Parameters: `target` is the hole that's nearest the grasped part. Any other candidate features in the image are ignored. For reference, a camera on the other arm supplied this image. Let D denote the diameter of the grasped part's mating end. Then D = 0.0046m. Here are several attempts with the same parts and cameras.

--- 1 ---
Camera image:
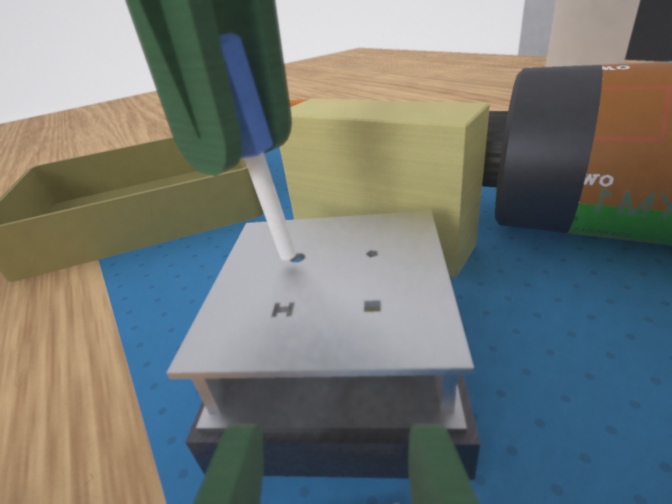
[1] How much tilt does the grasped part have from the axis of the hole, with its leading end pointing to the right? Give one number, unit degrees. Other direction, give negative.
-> 5

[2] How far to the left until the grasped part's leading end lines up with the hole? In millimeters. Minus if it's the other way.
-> -2.3
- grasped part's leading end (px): (288, 254)
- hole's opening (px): (297, 257)
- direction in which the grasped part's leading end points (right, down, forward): [0.19, 0.76, 0.62]

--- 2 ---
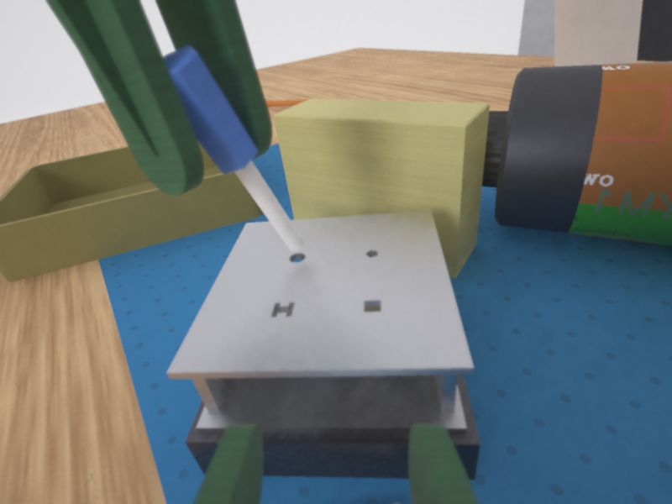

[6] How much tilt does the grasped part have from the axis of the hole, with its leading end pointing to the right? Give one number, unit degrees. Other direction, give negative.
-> 16

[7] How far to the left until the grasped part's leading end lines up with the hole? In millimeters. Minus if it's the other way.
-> 0.5
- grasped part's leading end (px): (296, 244)
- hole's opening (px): (297, 257)
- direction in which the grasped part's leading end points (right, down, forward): [0.33, 0.58, 0.74]

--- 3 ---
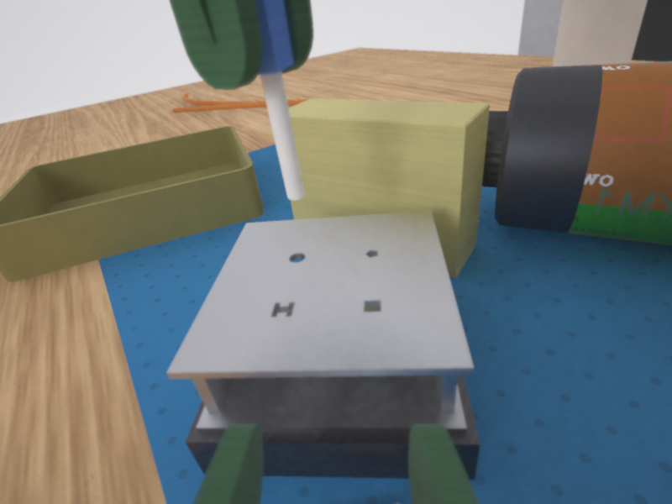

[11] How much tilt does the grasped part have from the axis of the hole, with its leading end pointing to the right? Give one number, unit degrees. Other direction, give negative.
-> 1

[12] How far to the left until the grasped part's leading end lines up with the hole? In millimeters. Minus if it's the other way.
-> 3.0
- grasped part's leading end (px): (296, 195)
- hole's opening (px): (297, 257)
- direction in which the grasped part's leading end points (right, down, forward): [0.11, 0.74, 0.66]
